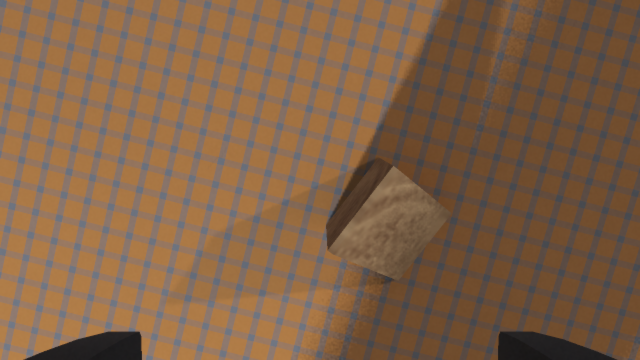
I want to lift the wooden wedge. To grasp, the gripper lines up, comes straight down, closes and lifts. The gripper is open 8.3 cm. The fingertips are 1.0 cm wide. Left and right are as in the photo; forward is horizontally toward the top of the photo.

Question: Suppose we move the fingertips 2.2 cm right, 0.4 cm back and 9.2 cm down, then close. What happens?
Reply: It slips out as the fingers close.
